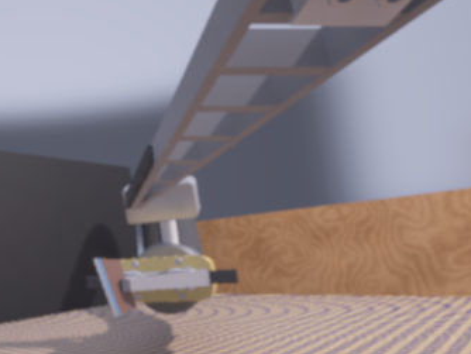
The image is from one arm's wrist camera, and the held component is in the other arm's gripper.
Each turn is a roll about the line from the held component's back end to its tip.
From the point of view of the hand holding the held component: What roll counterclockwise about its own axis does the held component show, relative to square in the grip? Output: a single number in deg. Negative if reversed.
-16

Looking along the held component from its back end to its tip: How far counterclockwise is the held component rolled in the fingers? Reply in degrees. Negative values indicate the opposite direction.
-16

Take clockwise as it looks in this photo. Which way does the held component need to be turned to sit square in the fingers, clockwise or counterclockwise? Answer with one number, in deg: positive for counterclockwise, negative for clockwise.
-16

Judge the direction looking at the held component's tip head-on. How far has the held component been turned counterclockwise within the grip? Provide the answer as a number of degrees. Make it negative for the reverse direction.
16
